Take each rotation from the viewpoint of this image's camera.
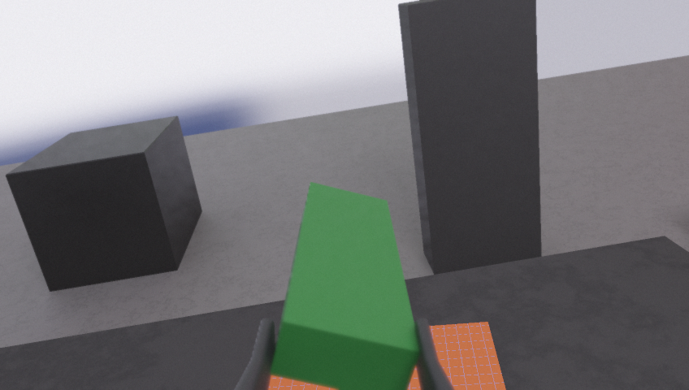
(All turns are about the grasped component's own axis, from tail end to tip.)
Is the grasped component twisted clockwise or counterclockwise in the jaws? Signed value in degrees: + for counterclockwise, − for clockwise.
-14

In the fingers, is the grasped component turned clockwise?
yes
